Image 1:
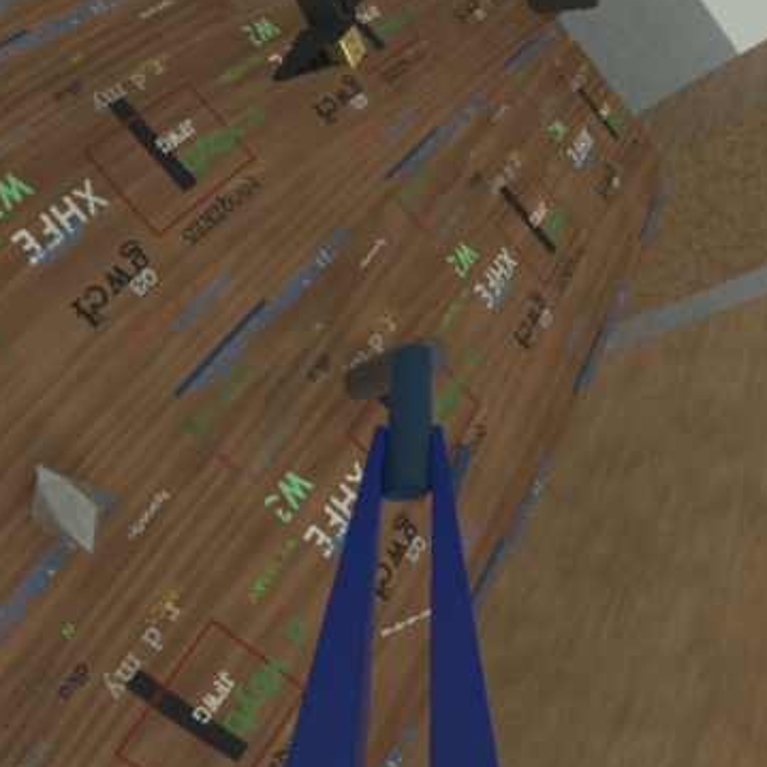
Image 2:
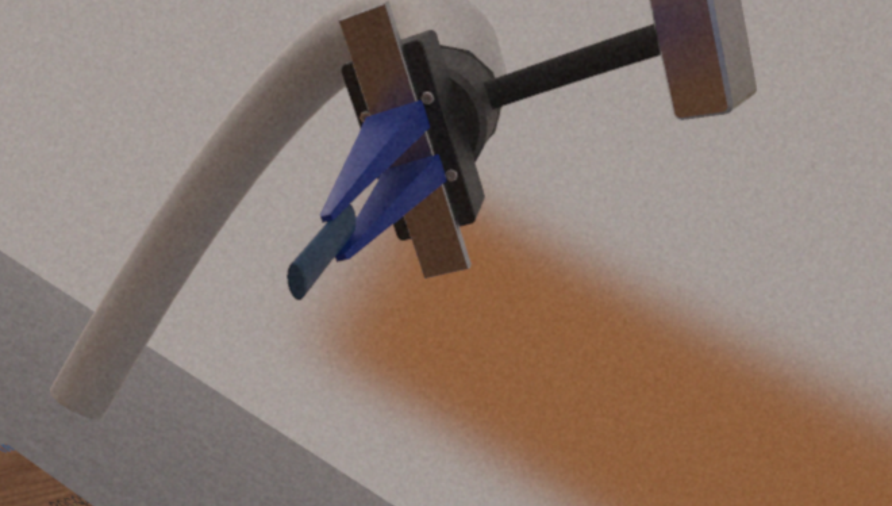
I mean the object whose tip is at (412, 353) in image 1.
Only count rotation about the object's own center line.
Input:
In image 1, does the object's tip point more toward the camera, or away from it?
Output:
Away
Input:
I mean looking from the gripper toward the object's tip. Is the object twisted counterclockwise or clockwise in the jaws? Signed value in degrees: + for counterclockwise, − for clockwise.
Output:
16
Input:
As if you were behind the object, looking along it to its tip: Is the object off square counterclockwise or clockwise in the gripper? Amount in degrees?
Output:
16 degrees counterclockwise
